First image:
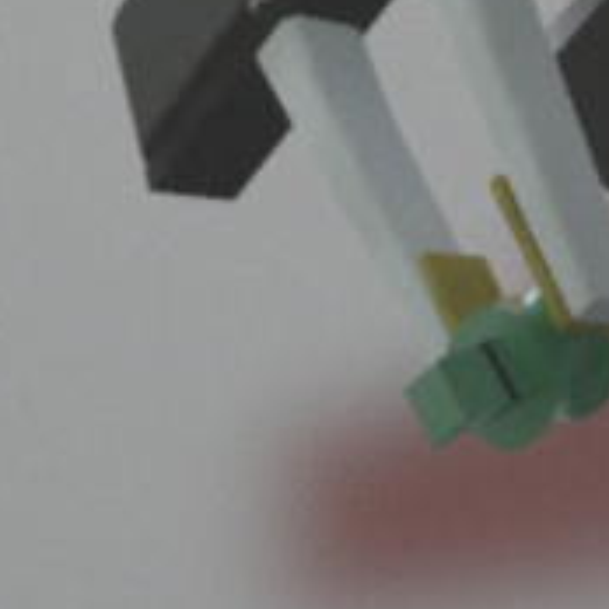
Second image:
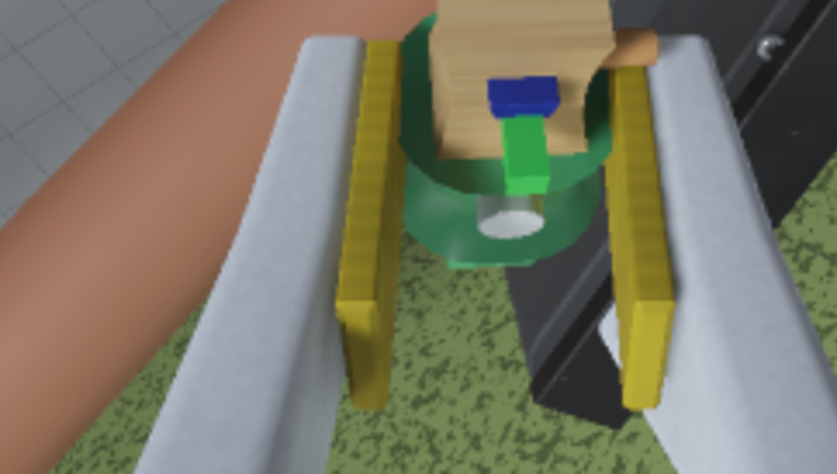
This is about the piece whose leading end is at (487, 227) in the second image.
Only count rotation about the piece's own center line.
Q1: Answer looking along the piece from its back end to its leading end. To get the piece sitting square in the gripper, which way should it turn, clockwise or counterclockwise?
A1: Clockwise
